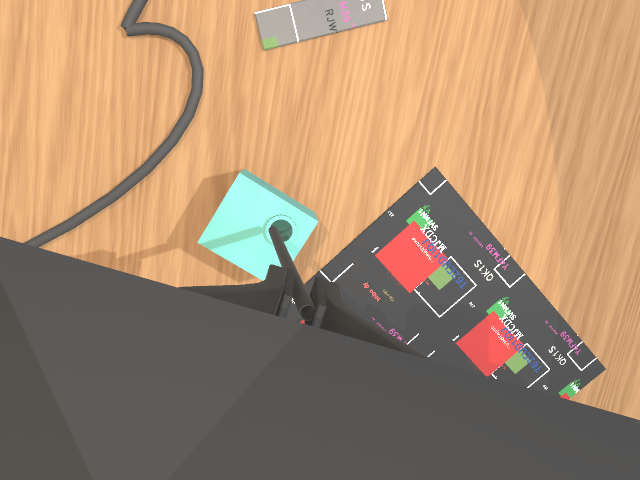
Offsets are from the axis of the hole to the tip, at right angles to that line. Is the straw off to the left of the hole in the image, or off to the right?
It's off to the left.
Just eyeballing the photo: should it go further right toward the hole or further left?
It should go further right.
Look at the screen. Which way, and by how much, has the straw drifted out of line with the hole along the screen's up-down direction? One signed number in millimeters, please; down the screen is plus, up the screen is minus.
-1.9 mm
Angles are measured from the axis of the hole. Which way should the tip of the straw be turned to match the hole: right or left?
Right
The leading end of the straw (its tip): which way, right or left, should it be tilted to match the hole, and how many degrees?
Right, 6°
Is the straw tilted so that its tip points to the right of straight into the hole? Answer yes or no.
no
